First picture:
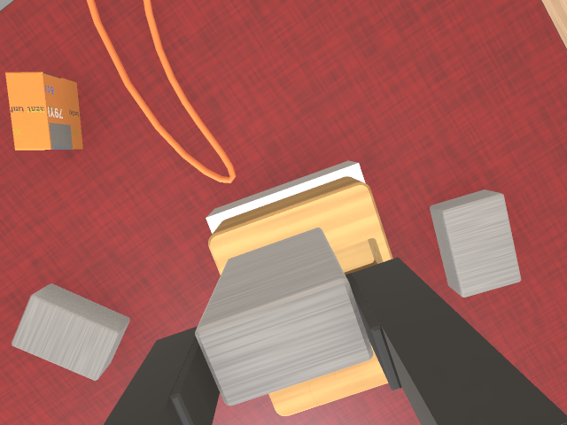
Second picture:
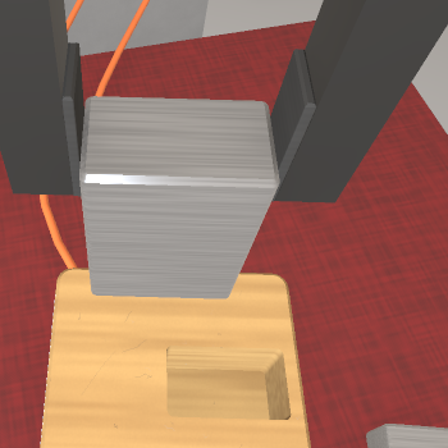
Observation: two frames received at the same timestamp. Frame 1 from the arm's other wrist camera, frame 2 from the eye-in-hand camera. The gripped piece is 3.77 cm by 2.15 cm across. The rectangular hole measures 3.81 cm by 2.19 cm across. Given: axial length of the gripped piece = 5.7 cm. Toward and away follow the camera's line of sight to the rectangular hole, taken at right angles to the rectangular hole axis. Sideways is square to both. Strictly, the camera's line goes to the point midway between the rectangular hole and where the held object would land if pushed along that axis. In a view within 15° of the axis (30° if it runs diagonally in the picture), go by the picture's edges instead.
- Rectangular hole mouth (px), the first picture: [344, 270]
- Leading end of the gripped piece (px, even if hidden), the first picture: [282, 268]
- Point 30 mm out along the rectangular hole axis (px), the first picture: [356, 294]
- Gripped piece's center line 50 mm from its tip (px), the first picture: [284, 331]
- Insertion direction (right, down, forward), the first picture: [-0.01, -0.17, 0.99]
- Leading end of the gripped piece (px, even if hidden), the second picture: [159, 262]
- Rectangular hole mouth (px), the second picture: [226, 381]
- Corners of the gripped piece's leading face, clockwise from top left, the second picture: [99, 231], [220, 234], [224, 296], [95, 293]
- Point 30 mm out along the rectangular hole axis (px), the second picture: [245, 353]
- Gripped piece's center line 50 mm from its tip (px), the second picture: [175, 158]
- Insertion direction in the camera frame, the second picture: [-0.02, 0.54, 0.84]
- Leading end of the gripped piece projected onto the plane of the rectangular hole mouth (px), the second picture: [152, 310]
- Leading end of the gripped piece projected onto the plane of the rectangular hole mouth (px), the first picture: [282, 243]
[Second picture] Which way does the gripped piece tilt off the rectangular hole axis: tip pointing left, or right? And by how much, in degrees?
0°
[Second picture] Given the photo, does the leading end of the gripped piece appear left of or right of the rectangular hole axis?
Left
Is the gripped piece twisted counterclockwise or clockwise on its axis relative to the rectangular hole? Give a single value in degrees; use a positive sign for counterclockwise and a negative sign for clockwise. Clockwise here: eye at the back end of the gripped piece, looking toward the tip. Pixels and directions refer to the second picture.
0
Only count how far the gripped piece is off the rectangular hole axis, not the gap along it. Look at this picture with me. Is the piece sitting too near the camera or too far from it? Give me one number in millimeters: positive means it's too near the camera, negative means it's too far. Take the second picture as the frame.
-13.1 mm
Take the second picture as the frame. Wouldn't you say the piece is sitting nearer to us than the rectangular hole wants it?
No
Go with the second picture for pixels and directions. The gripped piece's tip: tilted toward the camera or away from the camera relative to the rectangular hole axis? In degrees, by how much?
0°
